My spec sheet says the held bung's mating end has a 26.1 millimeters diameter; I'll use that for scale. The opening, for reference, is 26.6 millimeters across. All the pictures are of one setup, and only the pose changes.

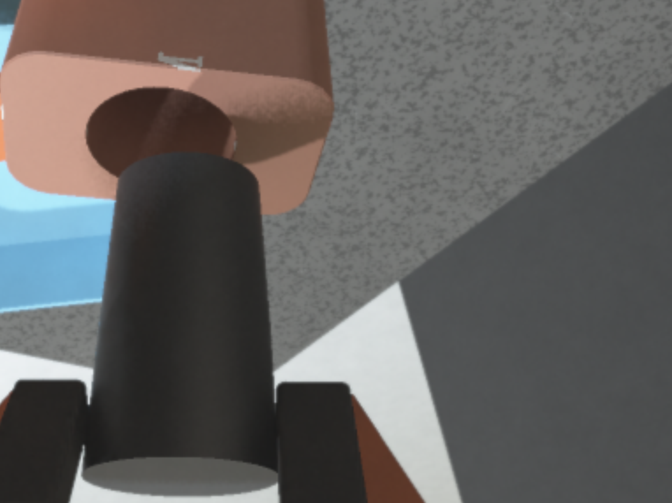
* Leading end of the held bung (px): (188, 188)
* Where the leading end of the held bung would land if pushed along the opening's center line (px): (191, 146)
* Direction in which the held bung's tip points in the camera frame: [0.01, -0.84, 0.55]

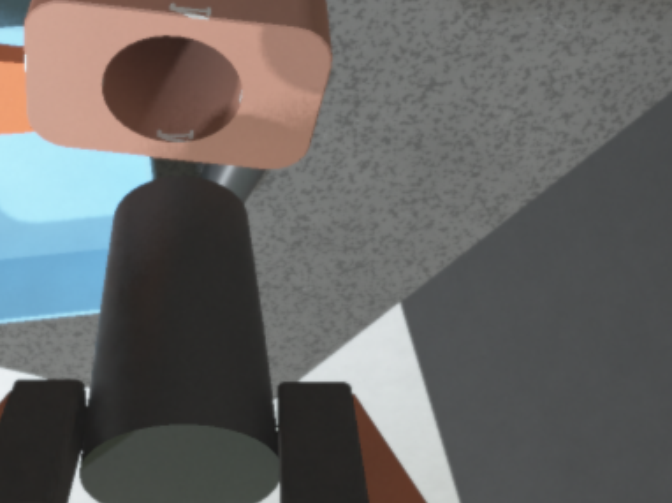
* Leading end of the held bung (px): (180, 223)
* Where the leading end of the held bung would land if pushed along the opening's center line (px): (188, 131)
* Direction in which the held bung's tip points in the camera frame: [-0.03, -0.66, 0.75]

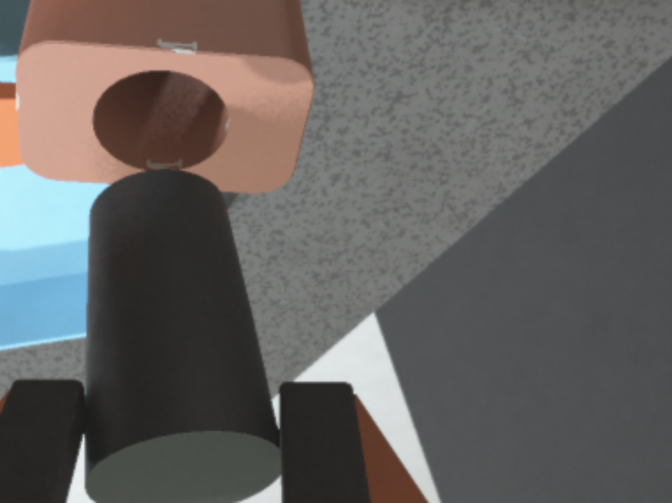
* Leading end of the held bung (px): (158, 214)
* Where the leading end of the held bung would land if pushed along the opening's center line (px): (161, 123)
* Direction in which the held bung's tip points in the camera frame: [-0.13, -0.71, 0.69]

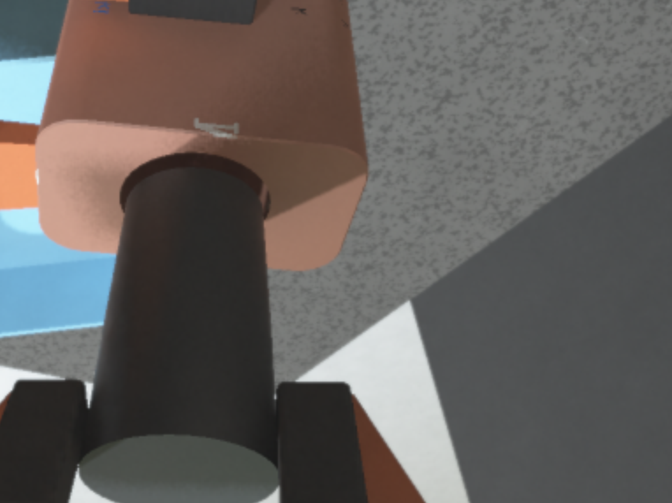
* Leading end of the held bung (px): (194, 212)
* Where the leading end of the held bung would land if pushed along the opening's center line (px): (194, 202)
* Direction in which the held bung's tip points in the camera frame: [0.03, -0.72, 0.69]

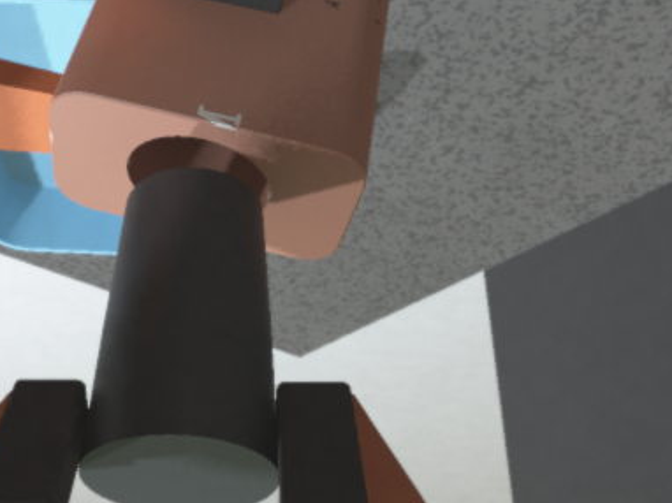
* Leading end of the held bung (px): (194, 212)
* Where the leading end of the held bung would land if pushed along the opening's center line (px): (203, 178)
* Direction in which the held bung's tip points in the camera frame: [0.03, -0.72, 0.69]

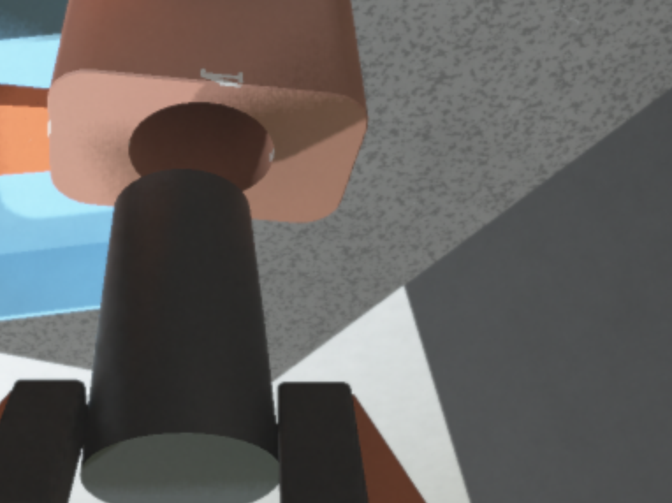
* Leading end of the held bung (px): (181, 214)
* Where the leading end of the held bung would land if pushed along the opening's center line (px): (184, 161)
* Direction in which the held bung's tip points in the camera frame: [-0.02, -0.71, 0.70]

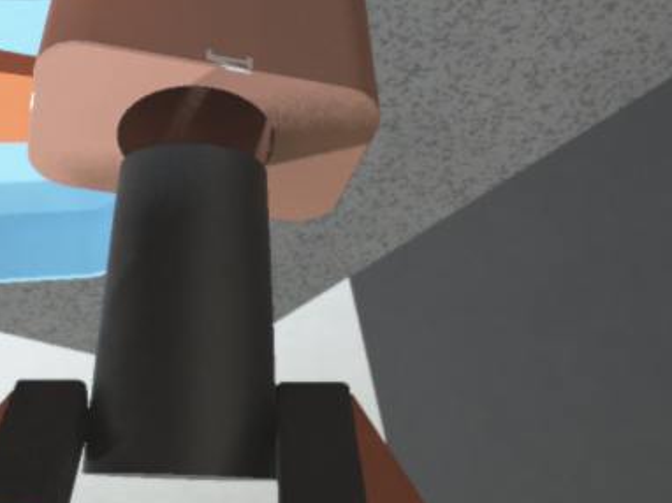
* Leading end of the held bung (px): (193, 171)
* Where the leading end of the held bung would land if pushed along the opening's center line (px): (195, 141)
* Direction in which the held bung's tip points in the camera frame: [0.03, -0.91, 0.40]
